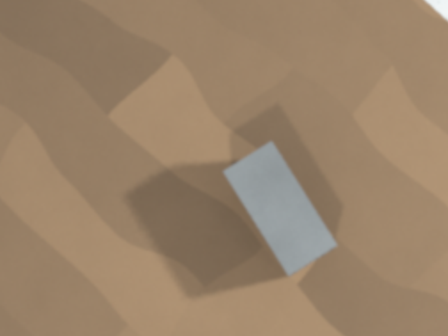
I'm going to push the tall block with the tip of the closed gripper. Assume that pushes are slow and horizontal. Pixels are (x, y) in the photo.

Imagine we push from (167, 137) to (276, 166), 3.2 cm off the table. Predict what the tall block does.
It slides, and turns clockwise by about 25° (seen from above).
